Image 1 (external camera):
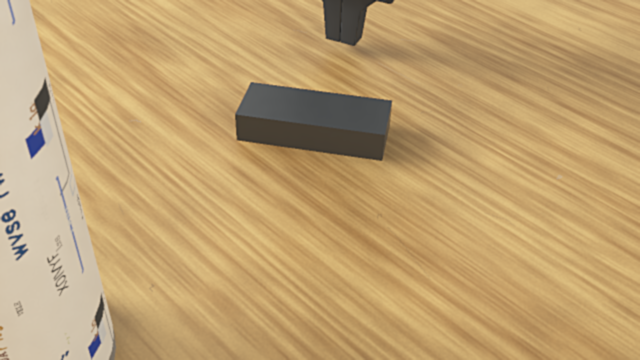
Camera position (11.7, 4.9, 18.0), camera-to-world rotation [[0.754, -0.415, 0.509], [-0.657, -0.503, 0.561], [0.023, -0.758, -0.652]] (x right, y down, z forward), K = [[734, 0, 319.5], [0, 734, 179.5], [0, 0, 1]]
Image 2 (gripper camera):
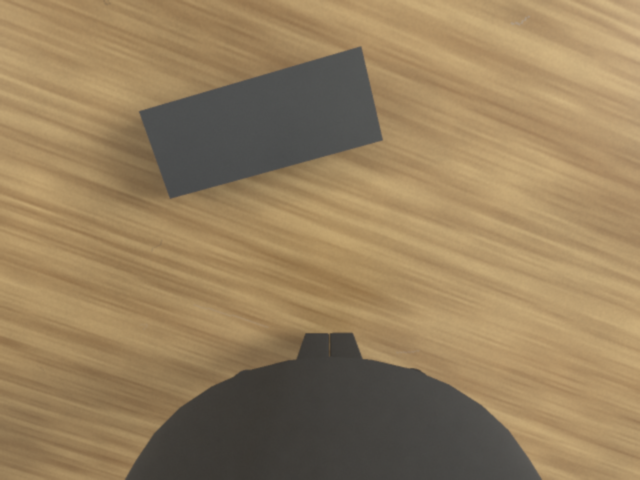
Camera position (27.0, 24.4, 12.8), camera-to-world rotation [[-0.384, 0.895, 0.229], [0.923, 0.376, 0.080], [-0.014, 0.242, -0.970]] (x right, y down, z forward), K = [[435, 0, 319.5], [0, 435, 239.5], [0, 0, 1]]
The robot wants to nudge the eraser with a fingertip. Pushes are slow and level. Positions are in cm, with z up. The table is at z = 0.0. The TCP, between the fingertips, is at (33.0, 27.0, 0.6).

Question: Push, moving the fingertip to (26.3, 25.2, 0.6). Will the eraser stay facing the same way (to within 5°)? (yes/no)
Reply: no
